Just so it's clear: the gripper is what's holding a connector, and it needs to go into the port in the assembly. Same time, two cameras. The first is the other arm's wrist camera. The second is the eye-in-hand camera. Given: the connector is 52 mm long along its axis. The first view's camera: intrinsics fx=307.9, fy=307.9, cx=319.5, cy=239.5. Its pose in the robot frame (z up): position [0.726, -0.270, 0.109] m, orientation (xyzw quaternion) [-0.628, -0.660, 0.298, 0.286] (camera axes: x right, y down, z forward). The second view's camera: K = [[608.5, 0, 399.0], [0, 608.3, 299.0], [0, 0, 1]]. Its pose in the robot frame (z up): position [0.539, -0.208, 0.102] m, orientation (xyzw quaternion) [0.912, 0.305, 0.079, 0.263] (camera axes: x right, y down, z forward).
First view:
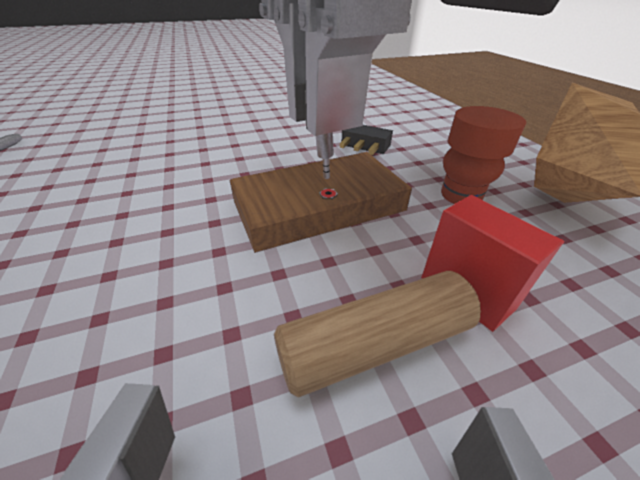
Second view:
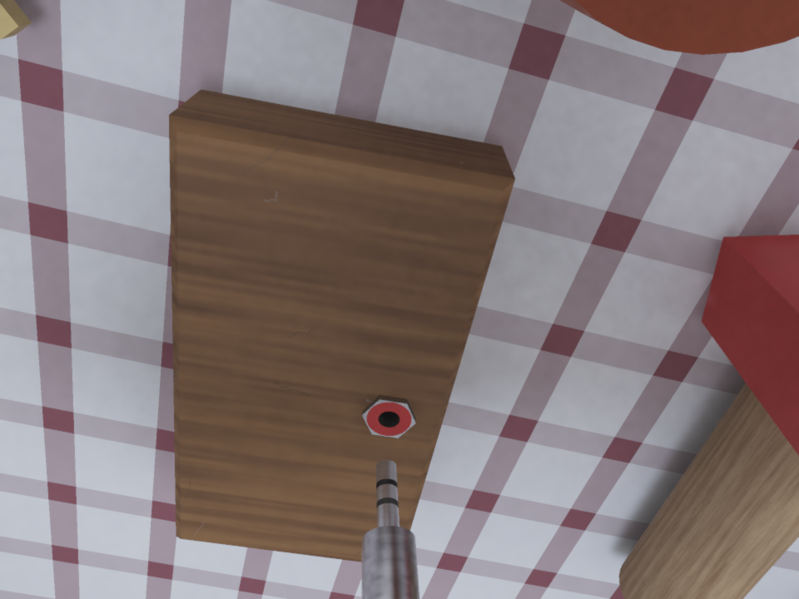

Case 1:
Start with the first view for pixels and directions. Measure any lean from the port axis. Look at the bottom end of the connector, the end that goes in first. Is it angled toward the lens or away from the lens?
away

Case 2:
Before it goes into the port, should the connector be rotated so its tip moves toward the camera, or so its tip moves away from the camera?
It should be rotated so its tip moves toward the camera.

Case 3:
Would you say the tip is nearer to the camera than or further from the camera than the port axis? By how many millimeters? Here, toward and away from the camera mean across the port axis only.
0.4 mm nearer

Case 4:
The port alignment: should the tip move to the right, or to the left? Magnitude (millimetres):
1.0 mm right

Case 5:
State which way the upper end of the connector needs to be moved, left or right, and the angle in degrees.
Right, 4 degrees

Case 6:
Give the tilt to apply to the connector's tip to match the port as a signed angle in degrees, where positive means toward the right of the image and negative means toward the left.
-4°
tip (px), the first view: (326, 177)
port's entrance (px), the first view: (328, 193)
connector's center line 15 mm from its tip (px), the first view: (325, 152)
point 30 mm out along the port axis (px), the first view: (329, 139)
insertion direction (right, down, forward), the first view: [0.00, 0.75, 0.66]
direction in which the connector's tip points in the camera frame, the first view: [0.07, 0.66, 0.75]
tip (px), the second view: (385, 463)
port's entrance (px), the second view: (389, 419)
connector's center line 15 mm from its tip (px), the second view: (388, 546)
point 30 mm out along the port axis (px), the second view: (382, 565)
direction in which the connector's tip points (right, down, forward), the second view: [-0.05, -0.63, 0.77]
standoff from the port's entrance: 9.8 mm
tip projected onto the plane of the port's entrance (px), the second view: (387, 423)
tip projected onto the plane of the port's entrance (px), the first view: (326, 193)

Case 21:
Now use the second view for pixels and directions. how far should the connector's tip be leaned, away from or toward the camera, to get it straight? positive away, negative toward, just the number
+7°
